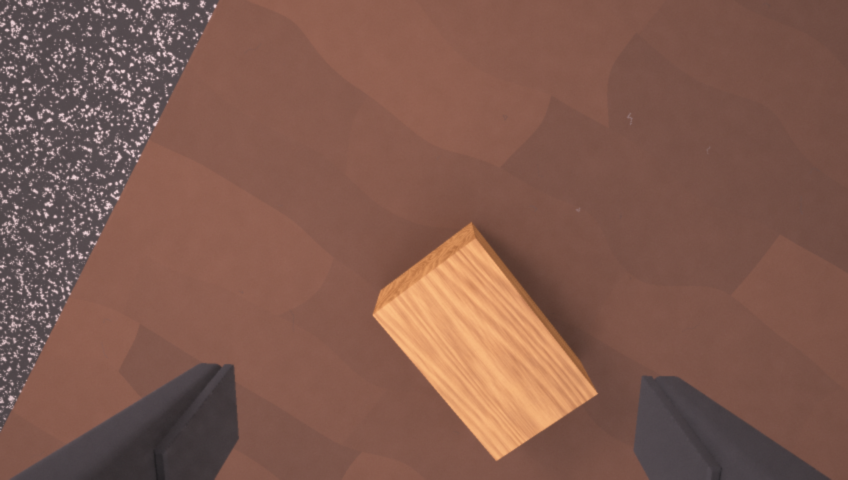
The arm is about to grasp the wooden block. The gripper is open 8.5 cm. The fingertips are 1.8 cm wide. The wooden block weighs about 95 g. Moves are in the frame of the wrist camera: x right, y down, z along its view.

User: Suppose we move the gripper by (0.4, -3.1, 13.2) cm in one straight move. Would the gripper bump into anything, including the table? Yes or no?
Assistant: No
